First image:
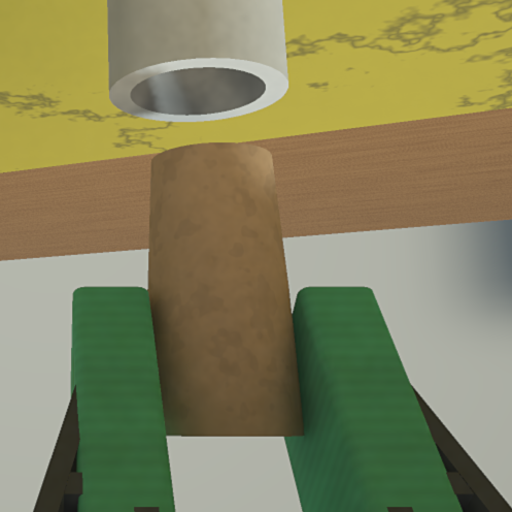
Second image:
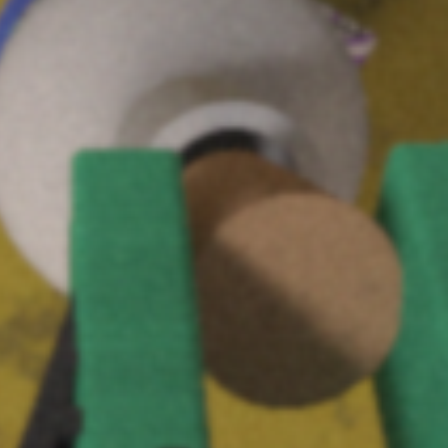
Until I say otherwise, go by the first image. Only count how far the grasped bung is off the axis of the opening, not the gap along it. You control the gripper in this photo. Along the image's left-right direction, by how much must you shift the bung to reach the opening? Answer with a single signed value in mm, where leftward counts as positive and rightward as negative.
+1.2 mm
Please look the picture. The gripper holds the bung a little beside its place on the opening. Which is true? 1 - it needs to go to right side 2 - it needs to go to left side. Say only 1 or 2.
2
